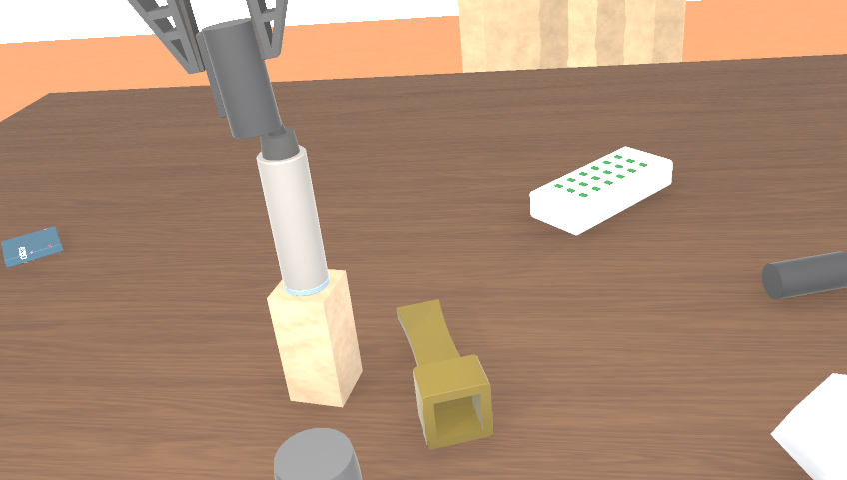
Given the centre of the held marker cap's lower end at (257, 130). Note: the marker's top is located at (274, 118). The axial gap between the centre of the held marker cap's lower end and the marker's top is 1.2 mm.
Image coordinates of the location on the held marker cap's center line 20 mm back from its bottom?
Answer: (243, 79)
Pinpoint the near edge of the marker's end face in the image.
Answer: (274, 120)
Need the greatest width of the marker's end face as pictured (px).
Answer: 12
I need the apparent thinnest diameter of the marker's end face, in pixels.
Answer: 4
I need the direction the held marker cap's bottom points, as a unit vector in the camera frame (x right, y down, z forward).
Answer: [0.18, 0.90, 0.41]
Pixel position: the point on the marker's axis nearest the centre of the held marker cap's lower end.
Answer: (273, 115)
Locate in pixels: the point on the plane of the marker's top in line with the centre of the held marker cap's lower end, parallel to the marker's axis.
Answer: (258, 133)
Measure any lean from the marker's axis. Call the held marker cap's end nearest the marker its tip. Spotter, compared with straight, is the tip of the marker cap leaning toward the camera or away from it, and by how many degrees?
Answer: Toward the camera, 6°
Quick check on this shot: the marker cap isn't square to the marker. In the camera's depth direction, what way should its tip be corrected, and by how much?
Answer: Away from the camera, 6°
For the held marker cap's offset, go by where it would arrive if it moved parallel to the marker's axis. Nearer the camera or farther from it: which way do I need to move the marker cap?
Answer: Farther from it.
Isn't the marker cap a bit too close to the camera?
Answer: Yes
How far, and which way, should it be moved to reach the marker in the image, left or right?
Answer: 7.2 mm right
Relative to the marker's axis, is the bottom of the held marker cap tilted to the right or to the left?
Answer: Right
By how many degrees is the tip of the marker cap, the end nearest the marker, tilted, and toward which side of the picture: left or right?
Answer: 4° to the right
